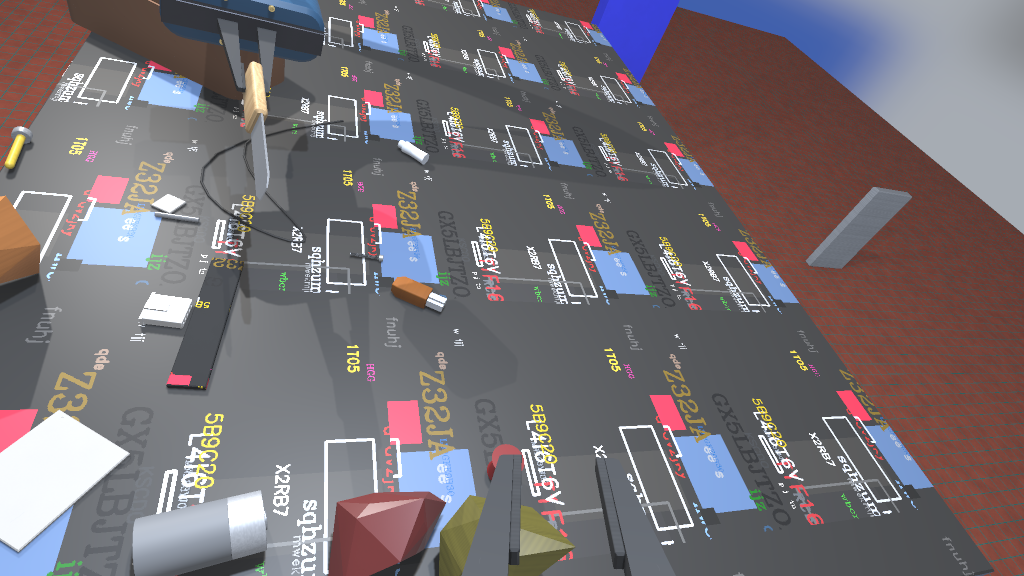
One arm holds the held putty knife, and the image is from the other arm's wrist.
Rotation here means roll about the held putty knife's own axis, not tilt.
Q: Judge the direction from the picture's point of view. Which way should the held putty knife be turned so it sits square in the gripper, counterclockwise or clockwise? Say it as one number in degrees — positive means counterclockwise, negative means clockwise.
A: 14
